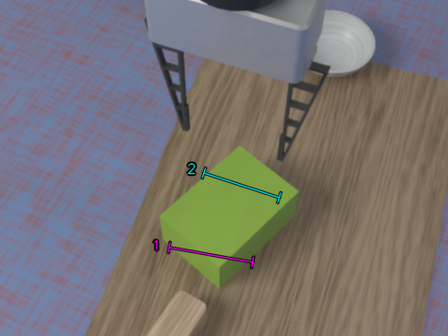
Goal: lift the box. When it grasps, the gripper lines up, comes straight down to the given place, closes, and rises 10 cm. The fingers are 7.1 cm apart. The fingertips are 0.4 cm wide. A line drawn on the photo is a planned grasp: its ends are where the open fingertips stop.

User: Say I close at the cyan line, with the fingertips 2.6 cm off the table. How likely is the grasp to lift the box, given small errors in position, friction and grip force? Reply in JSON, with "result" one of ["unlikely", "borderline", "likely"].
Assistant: {"result": "unlikely"}
